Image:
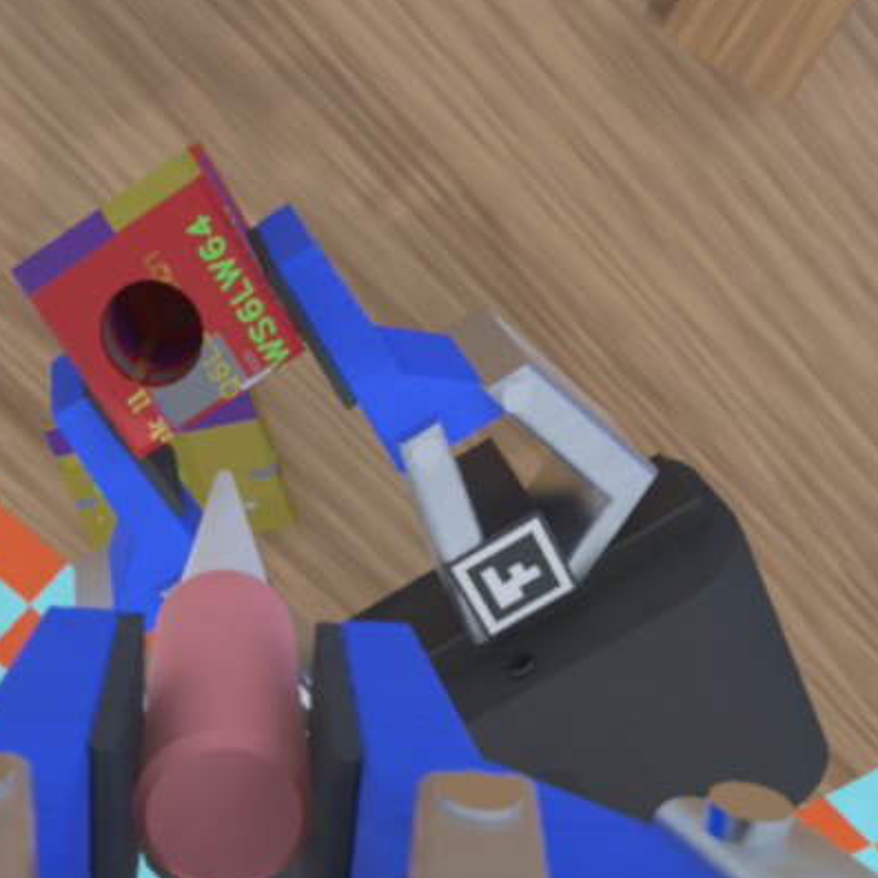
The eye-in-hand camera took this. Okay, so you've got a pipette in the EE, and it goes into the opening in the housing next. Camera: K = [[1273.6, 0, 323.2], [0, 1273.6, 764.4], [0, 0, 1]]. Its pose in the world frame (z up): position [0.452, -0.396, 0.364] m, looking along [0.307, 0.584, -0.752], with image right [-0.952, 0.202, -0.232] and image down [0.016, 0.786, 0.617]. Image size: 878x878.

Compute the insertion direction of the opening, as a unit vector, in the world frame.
[0.32, 0.16, -0.93]
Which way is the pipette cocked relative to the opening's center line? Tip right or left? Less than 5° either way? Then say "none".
none
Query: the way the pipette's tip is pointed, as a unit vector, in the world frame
[0.33, 0.13, -0.94]
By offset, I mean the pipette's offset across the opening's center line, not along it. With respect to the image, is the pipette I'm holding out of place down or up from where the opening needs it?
down
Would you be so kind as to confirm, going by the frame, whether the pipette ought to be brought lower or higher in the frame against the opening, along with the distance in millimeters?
Higher, 18 mm
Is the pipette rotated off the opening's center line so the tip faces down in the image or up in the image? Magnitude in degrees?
1° up
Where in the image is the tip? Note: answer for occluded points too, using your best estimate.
(224, 478)
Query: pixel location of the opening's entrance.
(152, 334)
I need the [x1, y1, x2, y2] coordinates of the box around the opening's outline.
[99, 279, 204, 387]
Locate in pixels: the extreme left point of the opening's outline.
(100, 334)
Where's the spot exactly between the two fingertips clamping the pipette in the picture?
(225, 736)
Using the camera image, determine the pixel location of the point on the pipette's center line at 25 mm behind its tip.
(224, 535)
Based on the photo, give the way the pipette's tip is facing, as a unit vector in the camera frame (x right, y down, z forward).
[-0.07, -0.47, 0.88]
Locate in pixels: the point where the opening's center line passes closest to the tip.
(149, 341)
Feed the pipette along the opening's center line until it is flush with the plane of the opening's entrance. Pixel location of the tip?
(225, 467)
